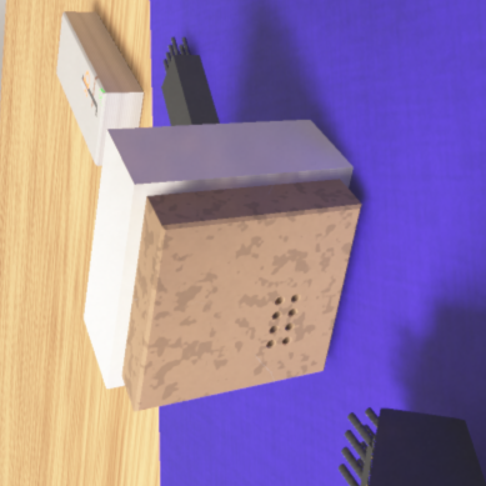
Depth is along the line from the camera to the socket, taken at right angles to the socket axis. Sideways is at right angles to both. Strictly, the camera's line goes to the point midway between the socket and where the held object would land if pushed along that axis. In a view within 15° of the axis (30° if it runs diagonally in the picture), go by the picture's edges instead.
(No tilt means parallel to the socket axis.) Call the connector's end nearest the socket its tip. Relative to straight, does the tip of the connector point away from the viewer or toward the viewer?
away

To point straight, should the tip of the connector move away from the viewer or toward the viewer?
toward

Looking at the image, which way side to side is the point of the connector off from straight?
Left

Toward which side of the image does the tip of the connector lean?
Left

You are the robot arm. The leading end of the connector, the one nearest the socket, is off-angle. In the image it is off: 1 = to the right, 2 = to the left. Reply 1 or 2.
2
